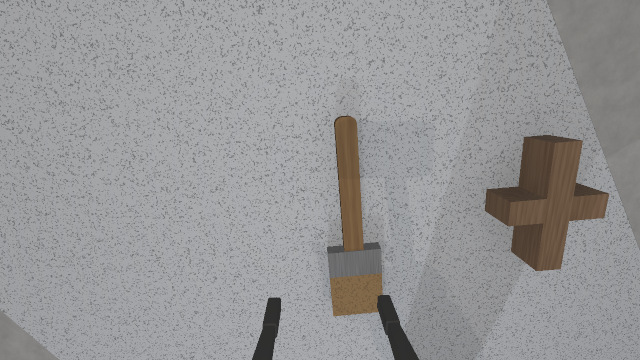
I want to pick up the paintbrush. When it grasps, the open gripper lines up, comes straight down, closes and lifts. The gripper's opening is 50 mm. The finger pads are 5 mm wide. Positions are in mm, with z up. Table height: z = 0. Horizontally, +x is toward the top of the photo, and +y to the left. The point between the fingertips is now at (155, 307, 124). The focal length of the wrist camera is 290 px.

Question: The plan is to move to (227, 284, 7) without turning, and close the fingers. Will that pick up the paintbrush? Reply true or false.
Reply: true

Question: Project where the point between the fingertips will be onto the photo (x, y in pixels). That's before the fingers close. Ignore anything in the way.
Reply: (349, 134)

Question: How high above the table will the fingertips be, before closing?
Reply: 7 mm
